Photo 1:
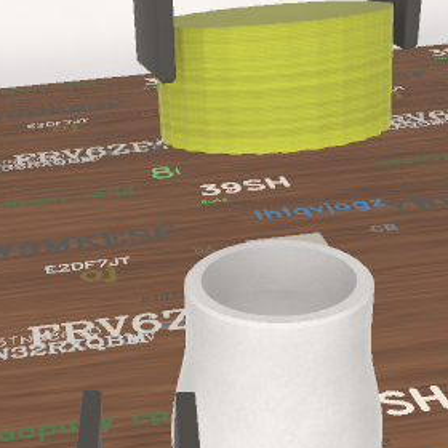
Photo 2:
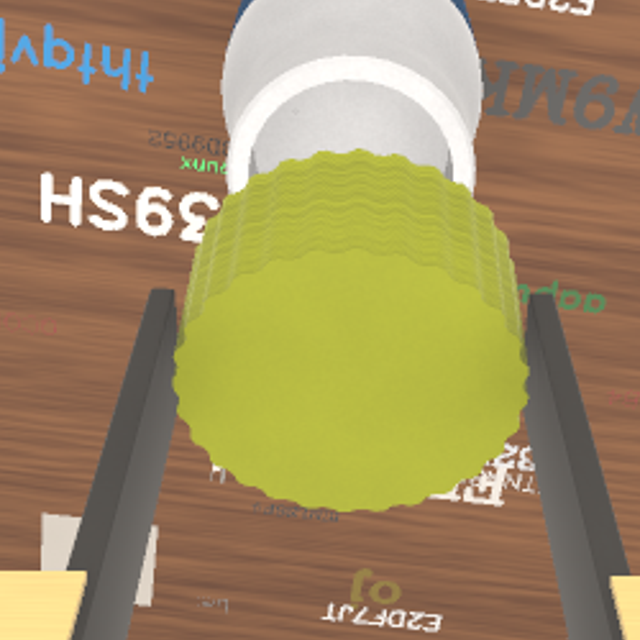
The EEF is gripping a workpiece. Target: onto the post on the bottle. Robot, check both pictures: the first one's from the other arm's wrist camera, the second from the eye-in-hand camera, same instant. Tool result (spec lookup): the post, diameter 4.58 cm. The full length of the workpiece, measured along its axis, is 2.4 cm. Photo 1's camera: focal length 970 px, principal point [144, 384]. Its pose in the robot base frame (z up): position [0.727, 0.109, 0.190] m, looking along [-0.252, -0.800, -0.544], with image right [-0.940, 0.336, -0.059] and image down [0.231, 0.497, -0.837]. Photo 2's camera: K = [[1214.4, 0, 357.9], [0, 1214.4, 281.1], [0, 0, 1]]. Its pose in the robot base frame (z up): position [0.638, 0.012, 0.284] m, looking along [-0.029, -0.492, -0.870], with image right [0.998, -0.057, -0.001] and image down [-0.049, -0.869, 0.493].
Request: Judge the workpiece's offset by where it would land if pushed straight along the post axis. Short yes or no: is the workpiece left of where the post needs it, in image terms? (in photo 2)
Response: No
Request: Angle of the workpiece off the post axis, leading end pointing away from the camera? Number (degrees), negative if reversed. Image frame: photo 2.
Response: -8.3
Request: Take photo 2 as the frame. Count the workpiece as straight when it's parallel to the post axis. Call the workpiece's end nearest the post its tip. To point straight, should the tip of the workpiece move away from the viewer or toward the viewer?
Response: away
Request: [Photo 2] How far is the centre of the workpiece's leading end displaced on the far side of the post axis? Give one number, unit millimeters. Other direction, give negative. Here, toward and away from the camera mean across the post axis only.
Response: 2.2
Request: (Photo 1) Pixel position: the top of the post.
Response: [278, 278]
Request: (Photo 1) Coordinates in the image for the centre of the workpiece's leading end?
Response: [274, 129]
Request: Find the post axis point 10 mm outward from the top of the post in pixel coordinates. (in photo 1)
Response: [278, 240]
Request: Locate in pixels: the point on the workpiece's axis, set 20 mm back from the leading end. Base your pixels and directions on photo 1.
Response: [271, 35]
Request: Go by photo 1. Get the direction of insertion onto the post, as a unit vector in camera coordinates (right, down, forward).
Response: [0.06, 0.84, 0.54]
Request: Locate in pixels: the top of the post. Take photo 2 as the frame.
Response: [350, 177]
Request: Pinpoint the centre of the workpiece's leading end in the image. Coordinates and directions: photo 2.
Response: [353, 286]
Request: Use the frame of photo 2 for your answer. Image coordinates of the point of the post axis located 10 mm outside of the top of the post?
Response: [350, 201]
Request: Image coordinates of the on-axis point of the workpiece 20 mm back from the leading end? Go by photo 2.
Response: [350, 371]
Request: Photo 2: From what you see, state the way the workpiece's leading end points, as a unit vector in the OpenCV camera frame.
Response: [0.02, -0.61, 0.79]
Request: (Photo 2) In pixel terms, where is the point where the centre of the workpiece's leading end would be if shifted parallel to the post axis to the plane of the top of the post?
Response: [354, 188]
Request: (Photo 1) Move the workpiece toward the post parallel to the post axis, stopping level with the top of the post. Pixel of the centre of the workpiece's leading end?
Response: [272, 275]
